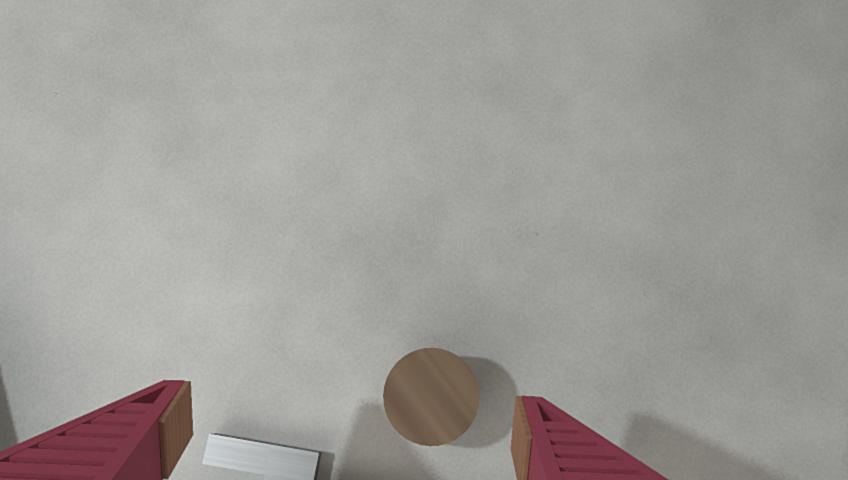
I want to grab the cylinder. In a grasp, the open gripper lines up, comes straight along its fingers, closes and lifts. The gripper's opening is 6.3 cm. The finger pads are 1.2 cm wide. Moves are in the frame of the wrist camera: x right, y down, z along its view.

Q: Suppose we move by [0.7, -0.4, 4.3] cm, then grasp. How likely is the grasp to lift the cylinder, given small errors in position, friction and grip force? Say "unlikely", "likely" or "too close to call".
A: too close to call

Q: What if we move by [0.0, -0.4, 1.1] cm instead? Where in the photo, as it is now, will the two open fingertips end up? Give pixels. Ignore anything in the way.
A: [209, 374] and [506, 388]

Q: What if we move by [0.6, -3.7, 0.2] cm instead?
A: [227, 220] and [542, 235]

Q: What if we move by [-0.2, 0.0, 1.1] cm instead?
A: [199, 395] and [495, 408]

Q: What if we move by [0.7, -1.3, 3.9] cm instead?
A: [273, 320] and [523, 332]
